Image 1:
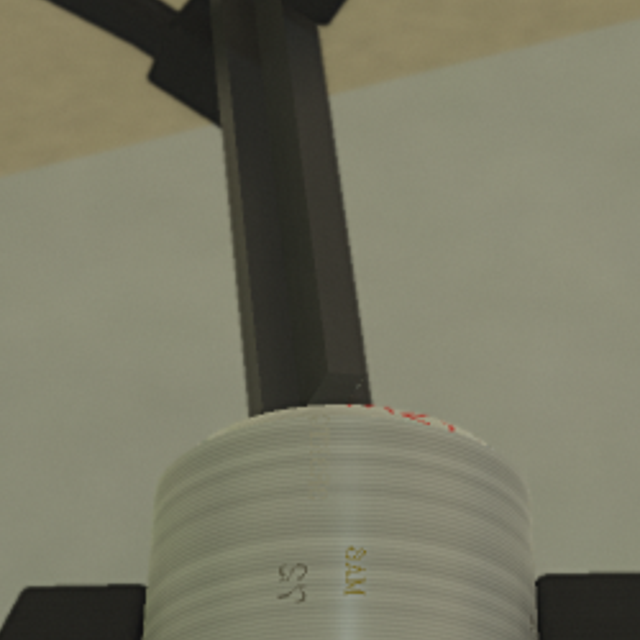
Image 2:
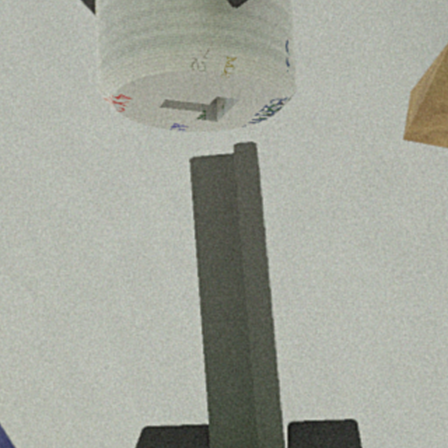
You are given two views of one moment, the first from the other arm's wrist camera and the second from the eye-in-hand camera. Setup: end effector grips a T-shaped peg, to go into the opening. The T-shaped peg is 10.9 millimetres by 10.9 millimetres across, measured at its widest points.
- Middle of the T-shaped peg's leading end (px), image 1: x=327, y=411
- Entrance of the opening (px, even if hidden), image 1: x=362, y=482
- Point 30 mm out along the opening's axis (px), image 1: x=364, y=201
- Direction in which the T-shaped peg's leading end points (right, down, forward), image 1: [0.15, 0.84, -0.53]
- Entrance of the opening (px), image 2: x=195, y=107
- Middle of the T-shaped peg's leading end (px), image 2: x=224, y=156
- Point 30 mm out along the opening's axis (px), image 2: x=201, y=288
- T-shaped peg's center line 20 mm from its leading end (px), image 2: x=234, y=276
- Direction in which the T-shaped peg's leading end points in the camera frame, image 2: [-0.10, -0.97, 0.22]
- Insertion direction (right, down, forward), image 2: [-0.05, -0.99, 0.11]
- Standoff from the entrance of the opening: 9.0 mm
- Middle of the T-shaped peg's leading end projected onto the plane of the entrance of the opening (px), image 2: x=222, y=102
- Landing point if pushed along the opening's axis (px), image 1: x=325, y=501
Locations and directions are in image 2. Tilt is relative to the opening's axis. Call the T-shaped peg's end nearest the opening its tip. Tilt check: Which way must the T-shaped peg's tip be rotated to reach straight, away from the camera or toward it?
The tip must be rotated 7° toward the camera.
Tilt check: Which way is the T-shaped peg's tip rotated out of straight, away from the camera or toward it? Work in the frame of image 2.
The tip is rotated 7° away from the camera.
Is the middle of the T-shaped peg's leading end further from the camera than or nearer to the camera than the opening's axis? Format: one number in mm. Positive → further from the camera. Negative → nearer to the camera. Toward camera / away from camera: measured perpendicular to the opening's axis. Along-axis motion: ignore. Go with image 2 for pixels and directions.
-2.2
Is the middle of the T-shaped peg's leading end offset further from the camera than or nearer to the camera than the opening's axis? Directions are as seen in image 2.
Nearer
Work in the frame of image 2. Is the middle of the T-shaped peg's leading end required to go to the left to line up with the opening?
Yes
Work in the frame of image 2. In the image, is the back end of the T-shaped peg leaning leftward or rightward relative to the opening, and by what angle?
Rightward, 2°
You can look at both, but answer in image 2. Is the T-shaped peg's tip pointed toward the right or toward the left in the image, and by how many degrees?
Toward the left, 2°
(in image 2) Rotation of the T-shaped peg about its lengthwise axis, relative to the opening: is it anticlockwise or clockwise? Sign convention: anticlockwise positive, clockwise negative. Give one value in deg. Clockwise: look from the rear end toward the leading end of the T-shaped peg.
+24
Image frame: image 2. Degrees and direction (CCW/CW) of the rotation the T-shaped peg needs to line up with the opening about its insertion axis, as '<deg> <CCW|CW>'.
24 CW
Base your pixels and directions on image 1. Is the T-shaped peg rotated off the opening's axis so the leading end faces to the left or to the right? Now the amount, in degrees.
7° right
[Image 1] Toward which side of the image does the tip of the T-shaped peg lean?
Right
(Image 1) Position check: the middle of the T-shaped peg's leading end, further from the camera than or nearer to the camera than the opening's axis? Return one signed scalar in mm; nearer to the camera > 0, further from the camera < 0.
-3.6
